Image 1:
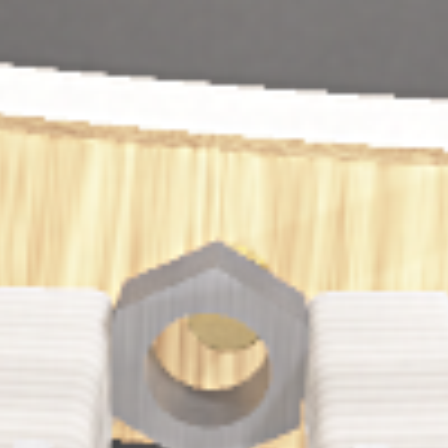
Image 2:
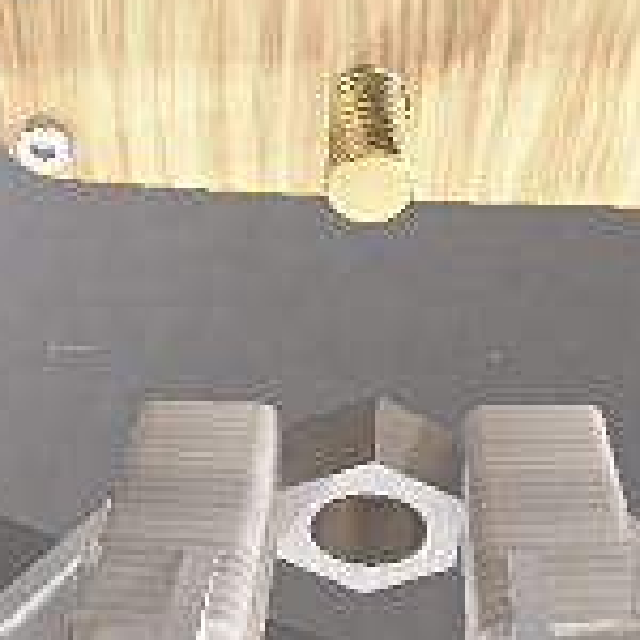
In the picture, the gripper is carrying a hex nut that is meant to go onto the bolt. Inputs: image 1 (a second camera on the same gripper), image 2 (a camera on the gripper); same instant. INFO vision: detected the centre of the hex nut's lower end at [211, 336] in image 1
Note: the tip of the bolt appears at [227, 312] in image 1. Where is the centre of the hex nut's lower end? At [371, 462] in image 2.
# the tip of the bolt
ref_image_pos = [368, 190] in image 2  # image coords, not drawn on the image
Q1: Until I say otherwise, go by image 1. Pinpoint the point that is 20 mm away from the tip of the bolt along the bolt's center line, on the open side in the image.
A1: [217, 371]
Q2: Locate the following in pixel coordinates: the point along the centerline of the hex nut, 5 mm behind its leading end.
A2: [208, 361]
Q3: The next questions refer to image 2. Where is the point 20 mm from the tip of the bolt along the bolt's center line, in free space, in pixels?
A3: [368, 361]
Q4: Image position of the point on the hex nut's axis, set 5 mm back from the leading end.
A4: [369, 512]
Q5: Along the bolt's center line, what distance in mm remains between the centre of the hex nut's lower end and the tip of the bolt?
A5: 26.4 mm
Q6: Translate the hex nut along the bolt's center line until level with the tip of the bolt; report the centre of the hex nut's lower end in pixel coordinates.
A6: [371, 228]
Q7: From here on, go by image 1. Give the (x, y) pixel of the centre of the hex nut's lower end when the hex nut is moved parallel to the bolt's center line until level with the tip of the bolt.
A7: [226, 264]
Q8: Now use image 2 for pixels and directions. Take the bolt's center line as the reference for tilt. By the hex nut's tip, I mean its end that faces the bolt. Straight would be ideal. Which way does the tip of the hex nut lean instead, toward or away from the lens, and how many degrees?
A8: Away from the lens, 6°
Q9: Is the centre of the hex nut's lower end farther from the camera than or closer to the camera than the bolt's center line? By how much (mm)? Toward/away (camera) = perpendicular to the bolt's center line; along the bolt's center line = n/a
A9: farther, 4.5 mm
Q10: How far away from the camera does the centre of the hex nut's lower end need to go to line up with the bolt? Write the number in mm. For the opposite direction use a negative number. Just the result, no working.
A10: -4.5
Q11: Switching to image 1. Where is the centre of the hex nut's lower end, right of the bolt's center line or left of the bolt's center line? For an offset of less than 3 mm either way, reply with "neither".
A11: neither
